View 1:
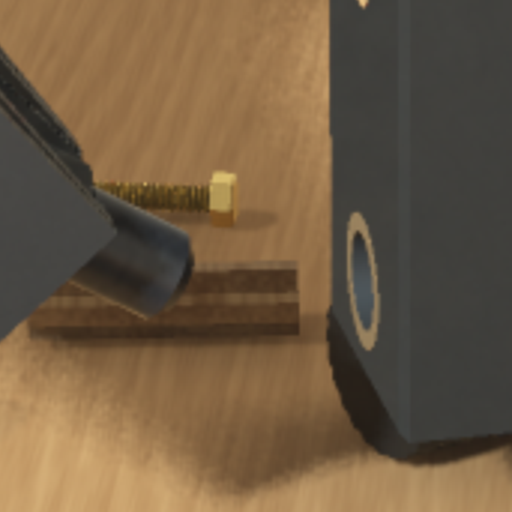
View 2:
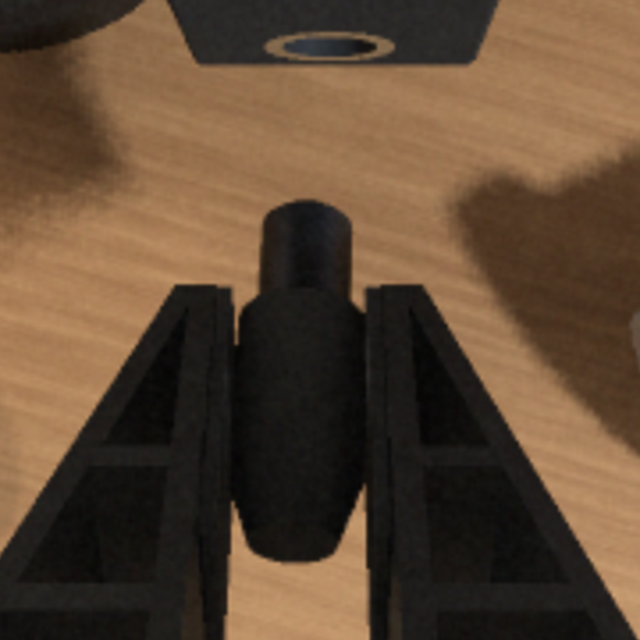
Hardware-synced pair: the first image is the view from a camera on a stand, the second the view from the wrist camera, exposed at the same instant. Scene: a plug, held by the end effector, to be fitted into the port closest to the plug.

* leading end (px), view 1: [177, 280]
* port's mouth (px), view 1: [362, 281]
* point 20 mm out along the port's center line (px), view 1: [172, 298]
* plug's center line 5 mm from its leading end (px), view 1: [135, 260]
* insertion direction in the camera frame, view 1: [0.96, -0.11, 0.26]
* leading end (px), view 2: [307, 218]
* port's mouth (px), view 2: [329, 47]
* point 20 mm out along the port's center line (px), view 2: [329, 227]
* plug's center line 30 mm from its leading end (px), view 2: [296, 459]
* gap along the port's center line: 19.1 mm
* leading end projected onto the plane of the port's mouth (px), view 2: [307, 45]
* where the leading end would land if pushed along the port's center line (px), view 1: [357, 264]
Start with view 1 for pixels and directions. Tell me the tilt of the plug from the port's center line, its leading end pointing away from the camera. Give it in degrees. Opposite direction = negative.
13
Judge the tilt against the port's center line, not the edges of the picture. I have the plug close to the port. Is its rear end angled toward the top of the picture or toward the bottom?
Top
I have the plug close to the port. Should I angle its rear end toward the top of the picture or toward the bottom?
Bottom
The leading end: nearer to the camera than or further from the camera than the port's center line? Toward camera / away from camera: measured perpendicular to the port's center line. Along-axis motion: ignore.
further
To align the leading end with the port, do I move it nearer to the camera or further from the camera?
nearer
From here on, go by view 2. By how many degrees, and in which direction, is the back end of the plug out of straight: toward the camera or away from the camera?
32°, toward the camera
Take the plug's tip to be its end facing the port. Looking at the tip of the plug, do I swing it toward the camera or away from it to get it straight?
Toward
